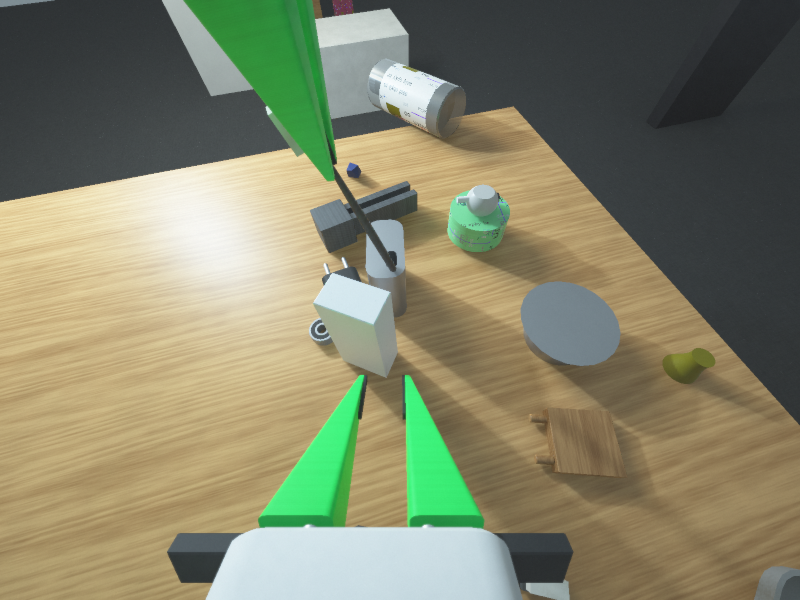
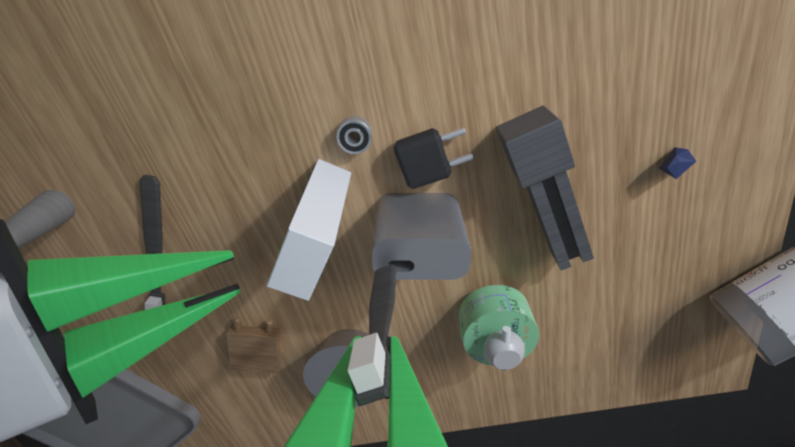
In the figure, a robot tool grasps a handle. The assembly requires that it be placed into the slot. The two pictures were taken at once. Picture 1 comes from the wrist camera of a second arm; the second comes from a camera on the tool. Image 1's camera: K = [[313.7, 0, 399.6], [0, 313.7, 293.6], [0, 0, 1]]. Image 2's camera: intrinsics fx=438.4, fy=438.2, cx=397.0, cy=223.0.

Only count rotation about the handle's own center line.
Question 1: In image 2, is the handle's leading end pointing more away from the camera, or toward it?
Away

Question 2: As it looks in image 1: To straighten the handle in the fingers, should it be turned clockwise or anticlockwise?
Clockwise
